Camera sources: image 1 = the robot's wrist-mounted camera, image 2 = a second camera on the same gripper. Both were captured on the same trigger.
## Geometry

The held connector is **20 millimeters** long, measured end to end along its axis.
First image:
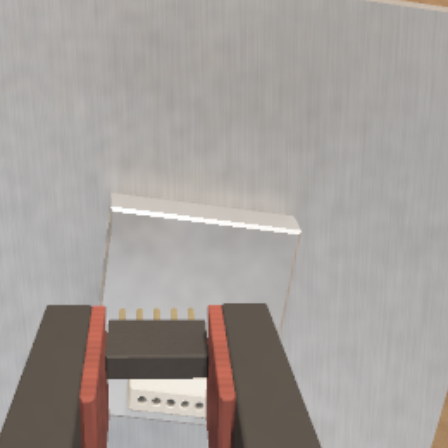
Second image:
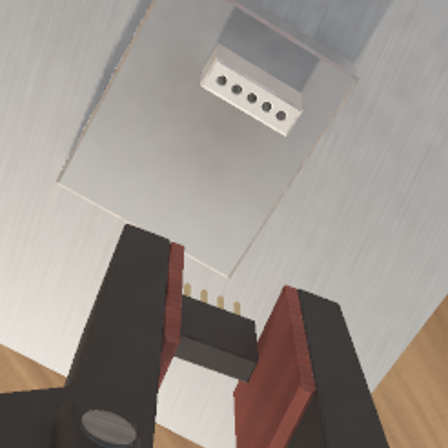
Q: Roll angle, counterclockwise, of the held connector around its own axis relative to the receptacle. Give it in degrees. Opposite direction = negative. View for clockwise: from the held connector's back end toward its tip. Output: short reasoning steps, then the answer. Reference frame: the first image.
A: Across its tip, its midline runs from (119, 311) to (193, 310)
Matched to the receptacle, that would run from (119, 306) to (193, 315)
So it's rolled about 8° counterclockwise
Final answer: 8
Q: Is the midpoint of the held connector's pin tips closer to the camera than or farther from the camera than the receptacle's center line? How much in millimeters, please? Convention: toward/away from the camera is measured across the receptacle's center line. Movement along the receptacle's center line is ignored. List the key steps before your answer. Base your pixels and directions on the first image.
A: The first image: tip at (156, 311), receptacle at (170, 403)
The second image: tip at (204, 292), receptacle at (251, 98)
Let g be the gap along the axis, d the offset away from the first image's camera, and s the offset to the right in the first image
s ≈ -0.9 mm
In the first image it looks -13.9 mm out along the axis: 0.44 g + 0.9 d + 0.01 s = -13.9
In the second image it looks 26.8 mm out along the axis: 0.25 g - 0.91 d - 0.32 s = 26.8
Solving: g = 17.9 mm, d = -24.2 mm
Final answer: 24.2 mm closer
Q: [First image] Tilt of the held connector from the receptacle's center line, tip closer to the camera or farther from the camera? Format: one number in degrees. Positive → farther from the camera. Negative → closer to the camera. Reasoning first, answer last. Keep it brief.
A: If it were straight, the held connector would be seen about 21° from end-on
It's seen about 22° from end-on
Its back end leans 22 - 21 = 1° farther from the camera, so its tip points closer to the camera
Final answer: -1
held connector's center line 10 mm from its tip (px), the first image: (156, 337)
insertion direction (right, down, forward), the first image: [-0.03, -0.44, 0.90]
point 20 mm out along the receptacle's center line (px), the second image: (252, 137)
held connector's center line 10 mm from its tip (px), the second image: (203, 322)
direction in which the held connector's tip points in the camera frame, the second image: [0.00, -0.47, 0.88]
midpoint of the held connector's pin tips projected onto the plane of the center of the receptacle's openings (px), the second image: (208, 245)
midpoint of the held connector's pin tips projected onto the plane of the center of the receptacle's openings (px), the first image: (153, 272)
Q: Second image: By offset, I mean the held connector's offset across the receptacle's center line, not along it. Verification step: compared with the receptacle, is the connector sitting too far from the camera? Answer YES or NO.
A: YES
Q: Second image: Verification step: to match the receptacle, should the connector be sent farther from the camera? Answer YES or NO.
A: NO
